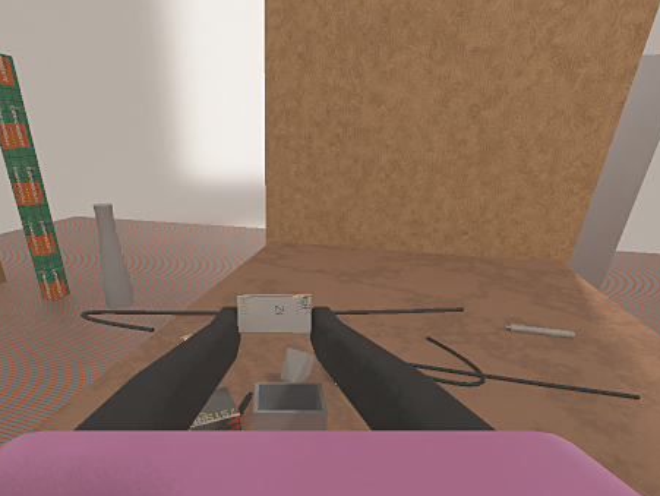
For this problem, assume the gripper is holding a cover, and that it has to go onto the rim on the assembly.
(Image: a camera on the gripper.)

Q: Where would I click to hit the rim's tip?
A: [289, 396]
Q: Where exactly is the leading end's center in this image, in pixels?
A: [276, 330]
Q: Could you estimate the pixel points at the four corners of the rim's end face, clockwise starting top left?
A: [255, 382], [321, 382], [327, 412], [253, 412]
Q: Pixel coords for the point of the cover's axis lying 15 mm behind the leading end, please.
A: [276, 299]
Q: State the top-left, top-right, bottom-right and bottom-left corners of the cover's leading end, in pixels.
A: [237, 332], [246, 327], [310, 327], [311, 333]
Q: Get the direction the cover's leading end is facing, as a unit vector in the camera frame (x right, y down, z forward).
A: [0.01, 1.00, 0.07]
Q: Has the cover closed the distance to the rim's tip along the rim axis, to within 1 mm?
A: no
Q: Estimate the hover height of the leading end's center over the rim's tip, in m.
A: 0.0163 m
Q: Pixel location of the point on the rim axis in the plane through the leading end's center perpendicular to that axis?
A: [290, 364]
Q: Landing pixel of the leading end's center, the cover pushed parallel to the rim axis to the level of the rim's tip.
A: [276, 358]
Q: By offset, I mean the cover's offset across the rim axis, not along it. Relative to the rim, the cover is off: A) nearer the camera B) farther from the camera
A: B
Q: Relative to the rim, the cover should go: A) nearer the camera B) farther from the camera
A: A
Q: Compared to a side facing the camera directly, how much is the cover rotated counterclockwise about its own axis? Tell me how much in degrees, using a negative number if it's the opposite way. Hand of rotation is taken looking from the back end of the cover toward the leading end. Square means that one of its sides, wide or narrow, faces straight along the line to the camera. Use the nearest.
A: -5.2
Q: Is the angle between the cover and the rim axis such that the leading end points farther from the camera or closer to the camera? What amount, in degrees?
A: closer, 20.6°
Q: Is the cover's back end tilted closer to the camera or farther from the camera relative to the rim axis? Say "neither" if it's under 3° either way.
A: farther
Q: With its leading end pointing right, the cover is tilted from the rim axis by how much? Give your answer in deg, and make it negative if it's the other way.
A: +1.2
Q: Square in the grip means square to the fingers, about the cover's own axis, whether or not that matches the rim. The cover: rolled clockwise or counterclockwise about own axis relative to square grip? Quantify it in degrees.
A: clockwise, 6.2°
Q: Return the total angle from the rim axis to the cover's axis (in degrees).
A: 20.7°
